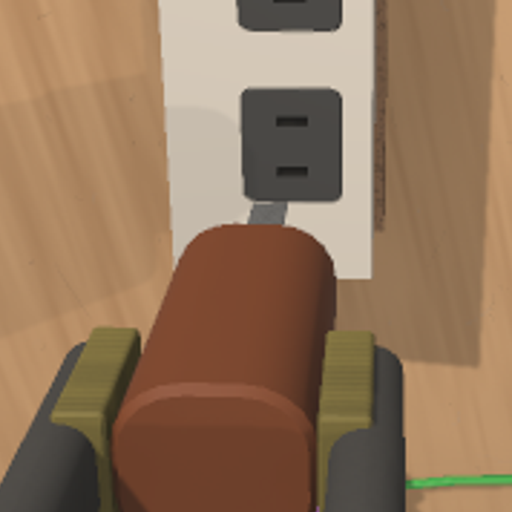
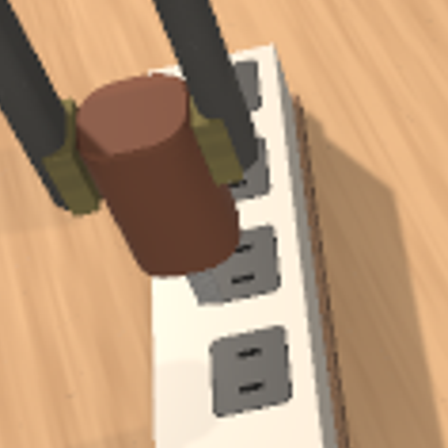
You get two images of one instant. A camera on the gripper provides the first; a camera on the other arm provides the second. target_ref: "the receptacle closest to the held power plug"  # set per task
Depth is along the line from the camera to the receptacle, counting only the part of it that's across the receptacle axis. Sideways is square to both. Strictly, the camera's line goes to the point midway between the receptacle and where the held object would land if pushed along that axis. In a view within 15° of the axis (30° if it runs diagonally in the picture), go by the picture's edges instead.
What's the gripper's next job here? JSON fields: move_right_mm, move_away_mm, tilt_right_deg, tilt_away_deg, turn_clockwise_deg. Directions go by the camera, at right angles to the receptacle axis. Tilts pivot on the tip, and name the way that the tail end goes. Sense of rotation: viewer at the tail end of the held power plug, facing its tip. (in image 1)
{"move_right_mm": 0.0, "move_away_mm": 0.0, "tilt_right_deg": 0, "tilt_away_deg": 0, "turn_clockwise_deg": 0}

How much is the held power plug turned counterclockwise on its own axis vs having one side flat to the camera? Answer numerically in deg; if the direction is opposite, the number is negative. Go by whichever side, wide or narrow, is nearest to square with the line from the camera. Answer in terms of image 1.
+13
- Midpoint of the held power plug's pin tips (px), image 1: [271, 235]
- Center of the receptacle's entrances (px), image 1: [292, 146]
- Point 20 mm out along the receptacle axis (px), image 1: [282, 188]
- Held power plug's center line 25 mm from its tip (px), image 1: [252, 316]
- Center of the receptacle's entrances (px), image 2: [250, 370]
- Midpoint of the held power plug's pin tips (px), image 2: [210, 284]
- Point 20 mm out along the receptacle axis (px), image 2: [230, 327]
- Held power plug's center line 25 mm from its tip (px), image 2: [180, 218]
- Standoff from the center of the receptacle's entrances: 38.5 mm
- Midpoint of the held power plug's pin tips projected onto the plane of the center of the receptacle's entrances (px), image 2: [250, 370]
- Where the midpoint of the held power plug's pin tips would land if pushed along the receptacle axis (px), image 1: [292, 146]

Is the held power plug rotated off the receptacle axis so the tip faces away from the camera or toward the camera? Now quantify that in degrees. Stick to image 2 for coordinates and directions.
0°
